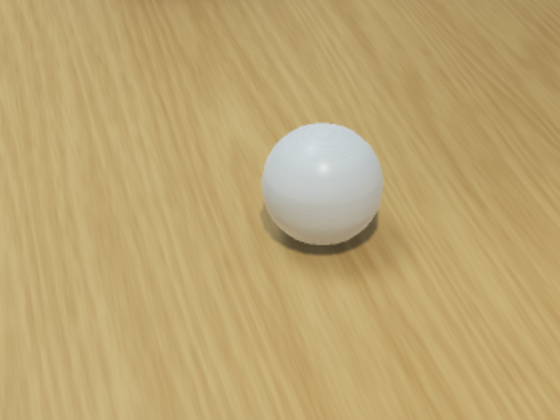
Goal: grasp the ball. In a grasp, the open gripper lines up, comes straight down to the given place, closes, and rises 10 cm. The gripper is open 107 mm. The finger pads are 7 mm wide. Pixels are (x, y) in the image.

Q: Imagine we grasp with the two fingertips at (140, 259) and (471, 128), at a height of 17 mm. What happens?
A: It's held firmly, and lifts cleanly.
